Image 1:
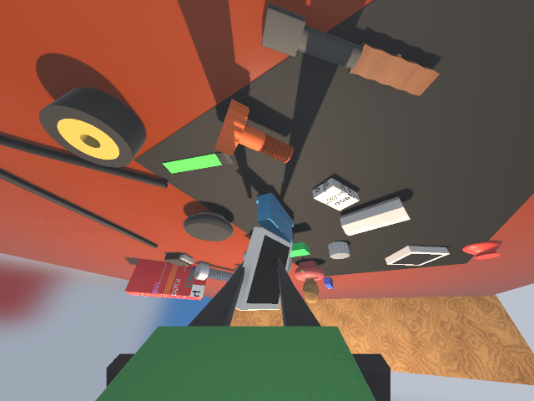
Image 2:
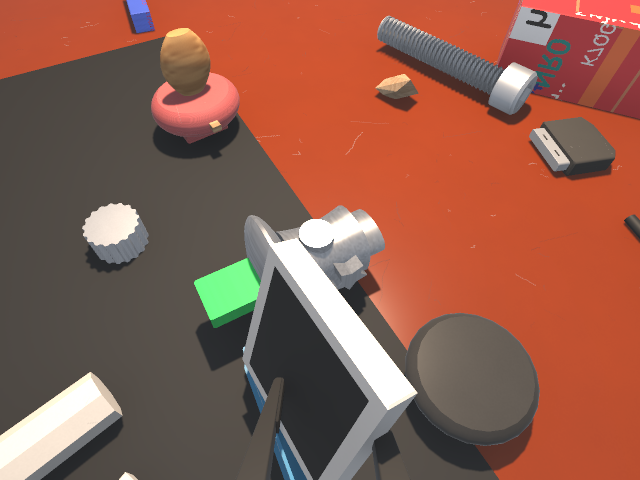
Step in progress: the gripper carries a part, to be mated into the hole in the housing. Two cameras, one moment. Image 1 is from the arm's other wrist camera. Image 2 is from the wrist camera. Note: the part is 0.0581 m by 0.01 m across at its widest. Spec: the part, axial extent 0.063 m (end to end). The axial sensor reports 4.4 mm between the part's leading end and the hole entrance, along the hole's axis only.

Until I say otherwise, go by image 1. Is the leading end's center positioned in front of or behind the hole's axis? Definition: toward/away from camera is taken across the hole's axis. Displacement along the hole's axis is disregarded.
in front
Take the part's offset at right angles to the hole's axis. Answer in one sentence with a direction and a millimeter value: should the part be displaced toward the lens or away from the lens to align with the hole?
It should be displaced 3.3 mm away from the lens.
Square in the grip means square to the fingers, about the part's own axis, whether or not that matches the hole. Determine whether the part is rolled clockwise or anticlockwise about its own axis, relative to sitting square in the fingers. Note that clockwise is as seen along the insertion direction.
anticlockwise
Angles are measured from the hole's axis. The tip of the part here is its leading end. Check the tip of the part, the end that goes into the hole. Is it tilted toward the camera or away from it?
Toward the camera
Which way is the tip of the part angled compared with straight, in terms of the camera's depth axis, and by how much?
Toward the camera, 14°
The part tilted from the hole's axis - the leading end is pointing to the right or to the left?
right
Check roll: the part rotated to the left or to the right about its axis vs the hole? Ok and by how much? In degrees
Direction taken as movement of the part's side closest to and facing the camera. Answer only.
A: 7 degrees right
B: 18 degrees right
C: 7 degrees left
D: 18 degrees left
C
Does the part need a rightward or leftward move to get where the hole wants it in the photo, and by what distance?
Rightward, 1.1 mm
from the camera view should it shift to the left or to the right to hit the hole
to the right
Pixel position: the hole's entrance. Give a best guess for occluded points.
[276, 233]
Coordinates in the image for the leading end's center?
[275, 236]
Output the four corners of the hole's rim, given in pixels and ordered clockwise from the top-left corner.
[258, 221], [269, 219], [291, 243], [282, 244]
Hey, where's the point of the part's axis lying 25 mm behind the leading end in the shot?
[269, 262]
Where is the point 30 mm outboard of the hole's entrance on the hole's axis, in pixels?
[276, 263]
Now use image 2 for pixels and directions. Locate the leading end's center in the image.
[288, 418]
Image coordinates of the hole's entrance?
[286, 412]
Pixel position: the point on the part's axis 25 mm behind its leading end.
[304, 383]
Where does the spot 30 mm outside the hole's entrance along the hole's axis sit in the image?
[282, 389]
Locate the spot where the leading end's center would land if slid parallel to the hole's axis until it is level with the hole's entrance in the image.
[289, 421]
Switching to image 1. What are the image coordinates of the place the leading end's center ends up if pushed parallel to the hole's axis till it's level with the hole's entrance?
[275, 232]
